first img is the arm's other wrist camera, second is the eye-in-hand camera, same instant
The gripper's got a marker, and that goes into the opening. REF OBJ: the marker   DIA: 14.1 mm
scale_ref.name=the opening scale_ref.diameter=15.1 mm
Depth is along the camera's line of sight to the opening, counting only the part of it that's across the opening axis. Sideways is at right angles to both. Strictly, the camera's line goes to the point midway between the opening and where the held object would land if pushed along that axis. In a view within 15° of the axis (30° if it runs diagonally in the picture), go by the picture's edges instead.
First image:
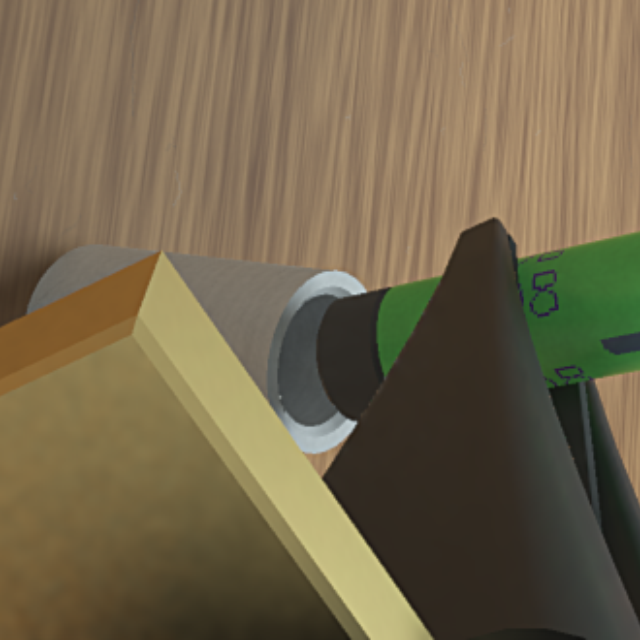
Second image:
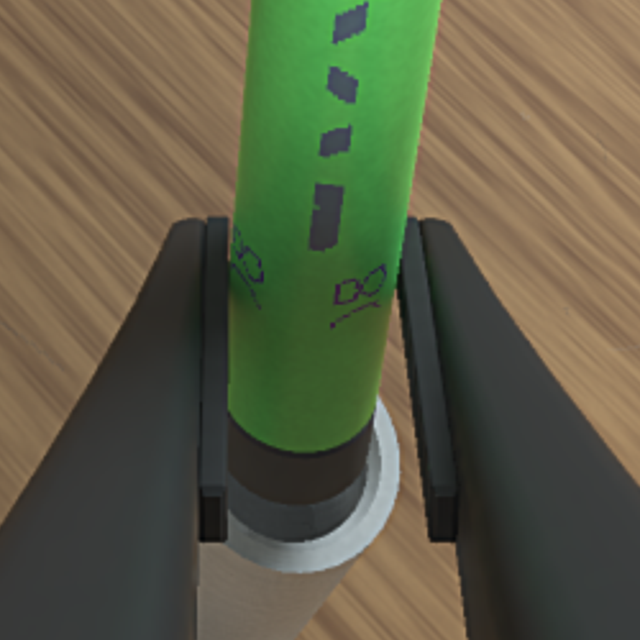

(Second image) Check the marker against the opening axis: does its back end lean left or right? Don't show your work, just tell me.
Left

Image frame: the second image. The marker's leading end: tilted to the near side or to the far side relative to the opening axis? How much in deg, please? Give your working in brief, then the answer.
Leading end at [292, 441]
50 mm back along its center line: [340, 44]
If it were straight, that would be at [431, 205]
The difference has a component of 101.5 px to the far side
At about 11.78 px/mm, that's 101.5 / 11.78 = 8.6 mm
Its back end leans asin(8.6 / 50) = 10° that way, so its leading end points to the near side
=> 10 degrees to the near side

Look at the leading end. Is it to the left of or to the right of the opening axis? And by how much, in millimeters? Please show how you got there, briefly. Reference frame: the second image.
Leading end at [292, 441], opening at [290, 453]
Gap along the axis ≈ 3.0 mm
Pushed straight in, it lands at [285, 452]
Its miss has a component of 5.2 px left
Scale that way ≈ 11.11 px/mm
Offset = 5.2 / 11.11 = 0.5 mm
=> 0.5 mm left
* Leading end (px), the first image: [344, 360]
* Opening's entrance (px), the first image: [326, 360]
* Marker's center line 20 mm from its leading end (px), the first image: [495, 329]
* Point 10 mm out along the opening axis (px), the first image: [393, 371]
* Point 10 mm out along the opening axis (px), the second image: [313, 416]
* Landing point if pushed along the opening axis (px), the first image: [324, 357]
